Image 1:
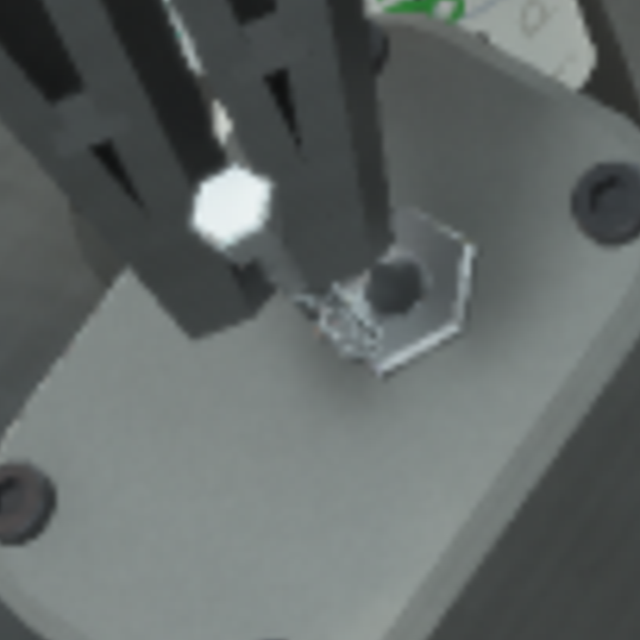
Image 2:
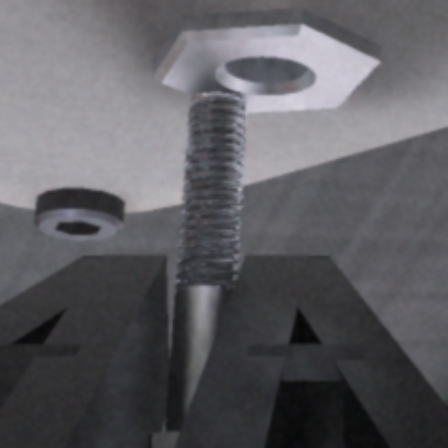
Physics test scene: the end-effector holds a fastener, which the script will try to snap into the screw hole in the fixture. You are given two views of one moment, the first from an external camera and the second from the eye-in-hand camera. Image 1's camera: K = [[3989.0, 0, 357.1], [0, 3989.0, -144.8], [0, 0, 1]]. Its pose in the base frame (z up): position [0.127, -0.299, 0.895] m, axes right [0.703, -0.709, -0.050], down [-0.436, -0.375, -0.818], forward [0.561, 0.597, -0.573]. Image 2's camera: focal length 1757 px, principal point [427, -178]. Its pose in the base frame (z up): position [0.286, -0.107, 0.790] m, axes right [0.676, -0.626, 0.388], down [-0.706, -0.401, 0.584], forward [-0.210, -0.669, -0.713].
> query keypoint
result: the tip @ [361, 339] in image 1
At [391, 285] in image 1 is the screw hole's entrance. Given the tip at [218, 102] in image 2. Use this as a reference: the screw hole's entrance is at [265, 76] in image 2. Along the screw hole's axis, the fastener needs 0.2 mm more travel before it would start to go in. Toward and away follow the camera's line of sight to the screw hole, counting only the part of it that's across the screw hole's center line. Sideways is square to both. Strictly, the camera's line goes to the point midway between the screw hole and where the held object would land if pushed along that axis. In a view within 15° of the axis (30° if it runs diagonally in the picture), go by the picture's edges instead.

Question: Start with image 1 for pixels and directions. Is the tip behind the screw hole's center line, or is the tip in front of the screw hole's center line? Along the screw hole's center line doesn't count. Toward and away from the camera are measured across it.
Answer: In front
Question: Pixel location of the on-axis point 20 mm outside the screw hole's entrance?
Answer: [257, 143]
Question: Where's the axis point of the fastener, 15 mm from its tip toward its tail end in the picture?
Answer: [260, 234]
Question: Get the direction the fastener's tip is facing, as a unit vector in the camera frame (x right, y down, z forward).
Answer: [0.39, 0.50, 0.77]
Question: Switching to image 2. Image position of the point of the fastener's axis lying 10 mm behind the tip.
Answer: [205, 300]
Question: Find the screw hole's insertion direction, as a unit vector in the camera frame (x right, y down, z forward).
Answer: [0.00, -0.86, 0.51]
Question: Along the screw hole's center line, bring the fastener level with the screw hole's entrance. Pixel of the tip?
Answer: [218, 99]
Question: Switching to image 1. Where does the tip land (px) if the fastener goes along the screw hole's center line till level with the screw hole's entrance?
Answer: [362, 340]
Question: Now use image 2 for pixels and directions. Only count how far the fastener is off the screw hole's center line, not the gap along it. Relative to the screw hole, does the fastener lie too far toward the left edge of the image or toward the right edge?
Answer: It lies too far toward the left edge.
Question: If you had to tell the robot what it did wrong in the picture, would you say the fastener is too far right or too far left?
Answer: I'd say it's too far left.
